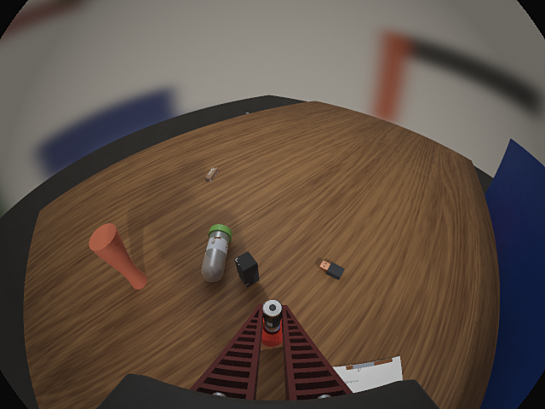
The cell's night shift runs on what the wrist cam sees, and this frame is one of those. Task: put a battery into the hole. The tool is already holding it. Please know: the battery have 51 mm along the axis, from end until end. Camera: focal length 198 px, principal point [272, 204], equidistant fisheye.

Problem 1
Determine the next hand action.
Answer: It's lined up and straight, so push it straight in.
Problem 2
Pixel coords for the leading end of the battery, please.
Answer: [272, 325]
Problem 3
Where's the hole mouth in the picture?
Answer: [271, 326]
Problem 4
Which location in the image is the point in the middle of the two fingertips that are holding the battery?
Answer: [272, 310]
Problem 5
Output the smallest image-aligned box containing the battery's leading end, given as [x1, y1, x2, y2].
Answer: [264, 318, 279, 332]
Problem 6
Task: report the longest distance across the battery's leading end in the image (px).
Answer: 15
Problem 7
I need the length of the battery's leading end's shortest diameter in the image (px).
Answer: 14
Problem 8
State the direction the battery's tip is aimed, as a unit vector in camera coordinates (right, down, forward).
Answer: [0.00, 0.76, 0.65]
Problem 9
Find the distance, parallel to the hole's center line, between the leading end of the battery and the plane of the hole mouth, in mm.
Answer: Hard to tell when looking along the axis: about 0 to 14 mm. A side view would settle it.
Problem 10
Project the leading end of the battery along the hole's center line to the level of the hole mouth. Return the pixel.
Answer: [272, 326]
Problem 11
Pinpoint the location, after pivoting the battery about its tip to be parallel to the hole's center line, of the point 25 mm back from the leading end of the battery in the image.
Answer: [272, 317]
